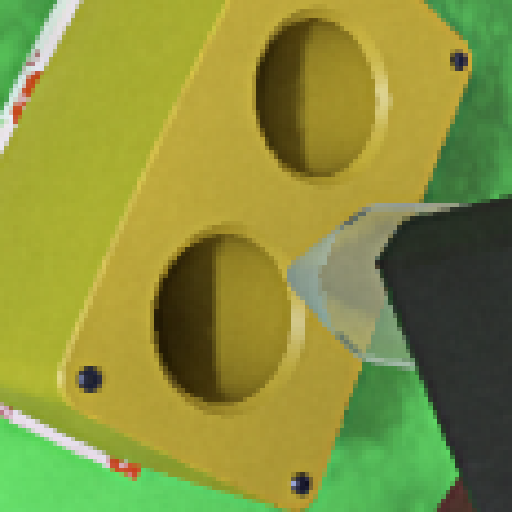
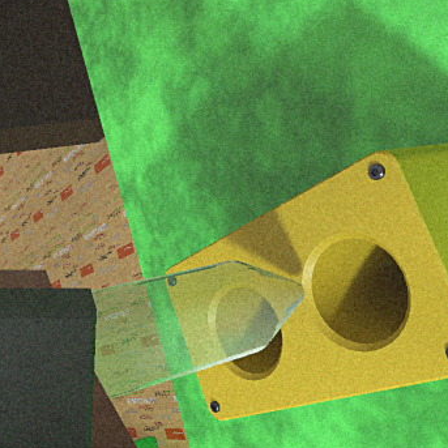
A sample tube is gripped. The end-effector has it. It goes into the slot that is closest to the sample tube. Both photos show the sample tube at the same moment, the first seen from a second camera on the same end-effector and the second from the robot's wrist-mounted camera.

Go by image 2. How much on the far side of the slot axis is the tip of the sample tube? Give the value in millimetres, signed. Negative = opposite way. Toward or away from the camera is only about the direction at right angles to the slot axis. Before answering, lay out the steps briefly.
Image 2: tip at [295, 291], slot at [352, 292]
Image 1: tip at [302, 276], slot at [231, 320]
Let g be the gap along the axis, d the offset away from image 2's camera, and s the offset downward in image 2
s ≈ -3.9 mm
In image 2 it looks 14.3 mm out along the axis: 0.62 g + 0.78 d + 0.01 s = 14.3
In image 1 it looks -9.1 mm across the axis (down is positive): -0.9 d - 0.43 s = -9.1
Solving: g = 8.1 mm, d = 12.0 mm
So: 12.0

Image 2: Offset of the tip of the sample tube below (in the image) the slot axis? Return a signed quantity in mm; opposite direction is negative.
-3.9

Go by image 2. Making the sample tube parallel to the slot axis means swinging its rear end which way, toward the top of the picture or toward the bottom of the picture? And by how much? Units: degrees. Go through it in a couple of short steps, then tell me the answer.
Tip at [295, 291]
50 mm back along its center line: [164, 326]
If it were straight, that would be at [159, 323]
The difference has a component of 4.8 px toward the bottom of the picture
At about 3.9 px/mm, that's 4.8 / 3.9 = 1.2 mm
Its rear end leans asin(1.2 / 50) = 1° that way, so its tip points toward the top of the picture
So: Up, 1°

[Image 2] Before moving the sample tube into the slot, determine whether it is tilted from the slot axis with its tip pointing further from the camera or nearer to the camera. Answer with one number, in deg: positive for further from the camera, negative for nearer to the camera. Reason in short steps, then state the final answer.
If it were straight, the sample tube would be seen about 42° from end-on
It's seen about 40° from end-on
Its rear end leans 42 - 40 = 2° nearer to the camera, so its tip points further from the camera
So: 2
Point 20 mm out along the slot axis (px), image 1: [301, 327]
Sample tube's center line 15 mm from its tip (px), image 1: [354, 280]
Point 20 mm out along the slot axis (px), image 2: [302, 304]
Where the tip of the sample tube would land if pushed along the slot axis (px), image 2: [314, 287]
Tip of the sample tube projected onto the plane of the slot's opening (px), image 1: [275, 274]

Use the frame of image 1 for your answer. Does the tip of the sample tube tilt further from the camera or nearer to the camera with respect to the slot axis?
Further
